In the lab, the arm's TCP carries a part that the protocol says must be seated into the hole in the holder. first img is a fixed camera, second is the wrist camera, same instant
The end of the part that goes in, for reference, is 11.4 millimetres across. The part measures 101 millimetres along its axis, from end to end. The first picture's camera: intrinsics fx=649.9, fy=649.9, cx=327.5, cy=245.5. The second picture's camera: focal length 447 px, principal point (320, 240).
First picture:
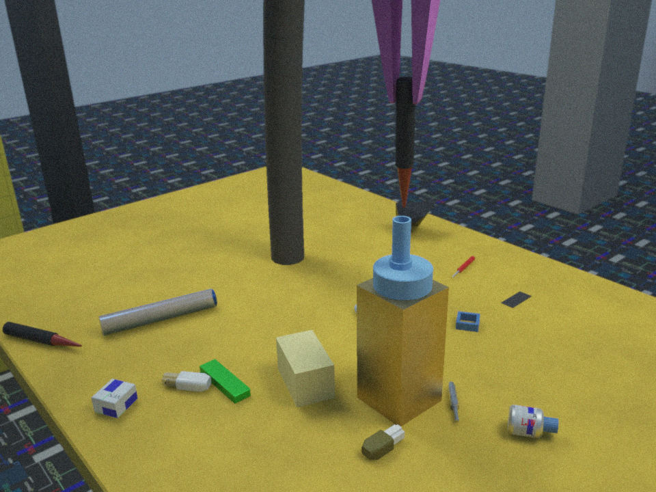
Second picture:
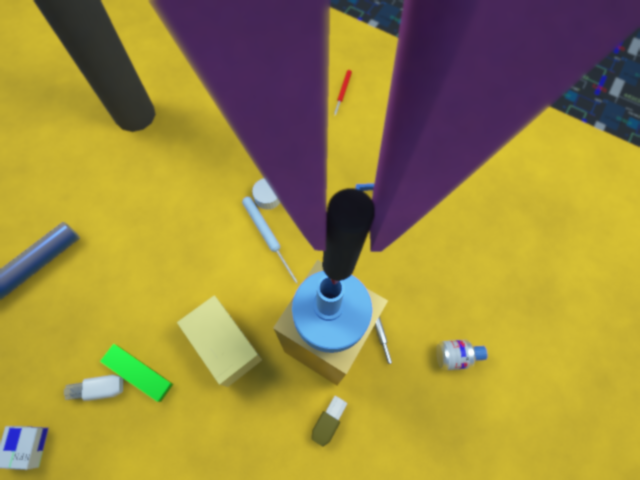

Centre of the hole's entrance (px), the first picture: (401, 219)
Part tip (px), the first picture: (403, 206)
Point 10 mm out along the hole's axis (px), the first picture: (402, 207)
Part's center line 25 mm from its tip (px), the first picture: (404, 177)
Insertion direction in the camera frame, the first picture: [0.02, 0.90, 0.43]
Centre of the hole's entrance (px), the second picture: (330, 287)
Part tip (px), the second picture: (334, 282)
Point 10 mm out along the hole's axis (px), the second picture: (331, 282)
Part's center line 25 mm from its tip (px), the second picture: (337, 270)
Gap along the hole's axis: 11.1 mm
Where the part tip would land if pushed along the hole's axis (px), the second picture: (333, 287)
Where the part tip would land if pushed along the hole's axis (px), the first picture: (403, 219)
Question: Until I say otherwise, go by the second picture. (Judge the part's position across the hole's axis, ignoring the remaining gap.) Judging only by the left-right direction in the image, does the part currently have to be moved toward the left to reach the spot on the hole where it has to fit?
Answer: Yes
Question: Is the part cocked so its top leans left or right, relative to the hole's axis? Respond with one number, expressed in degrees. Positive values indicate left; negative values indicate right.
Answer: -1
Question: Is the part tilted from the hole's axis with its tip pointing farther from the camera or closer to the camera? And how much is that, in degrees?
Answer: 4° farther
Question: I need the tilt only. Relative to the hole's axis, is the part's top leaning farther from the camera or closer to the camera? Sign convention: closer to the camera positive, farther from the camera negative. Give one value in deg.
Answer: +4
